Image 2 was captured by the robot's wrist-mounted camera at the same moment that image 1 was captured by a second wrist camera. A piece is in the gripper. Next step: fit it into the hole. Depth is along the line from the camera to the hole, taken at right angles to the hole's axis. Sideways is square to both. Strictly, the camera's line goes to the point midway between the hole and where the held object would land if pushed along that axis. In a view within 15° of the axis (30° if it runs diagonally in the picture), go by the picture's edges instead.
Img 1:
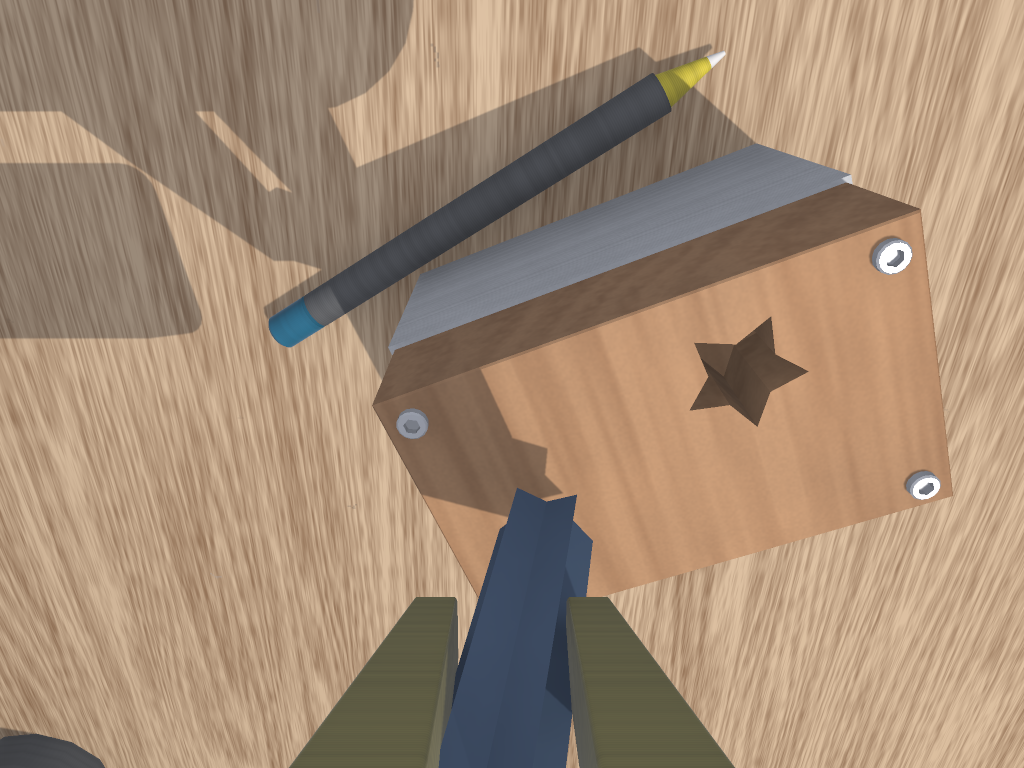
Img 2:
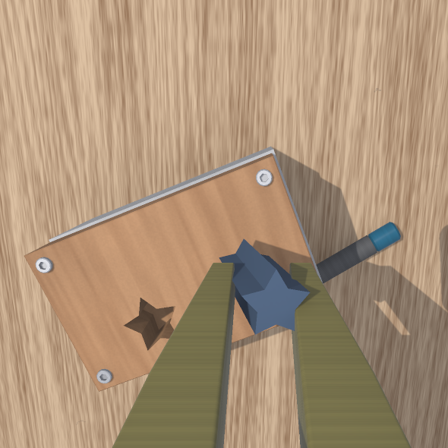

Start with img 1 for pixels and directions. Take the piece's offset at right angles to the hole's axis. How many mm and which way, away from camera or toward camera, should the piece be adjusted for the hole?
11 mm toward the camera.
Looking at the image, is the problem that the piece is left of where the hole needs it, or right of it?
It's left of it.
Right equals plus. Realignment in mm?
40 mm
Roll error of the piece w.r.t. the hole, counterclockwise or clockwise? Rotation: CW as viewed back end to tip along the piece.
clockwise
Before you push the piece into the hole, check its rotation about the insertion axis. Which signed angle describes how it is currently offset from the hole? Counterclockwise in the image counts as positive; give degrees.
-21°
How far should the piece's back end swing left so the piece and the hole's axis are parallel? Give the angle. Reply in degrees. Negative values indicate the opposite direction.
-11
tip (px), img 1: (546, 523)
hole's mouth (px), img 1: (743, 374)
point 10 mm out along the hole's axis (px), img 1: (764, 402)
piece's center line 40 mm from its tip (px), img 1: (499, 737)
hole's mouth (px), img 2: (153, 323)
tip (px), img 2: (244, 264)
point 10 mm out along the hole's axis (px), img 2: (147, 334)
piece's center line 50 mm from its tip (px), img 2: (276, 305)
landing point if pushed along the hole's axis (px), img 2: (244, 258)
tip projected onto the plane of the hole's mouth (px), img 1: (543, 493)
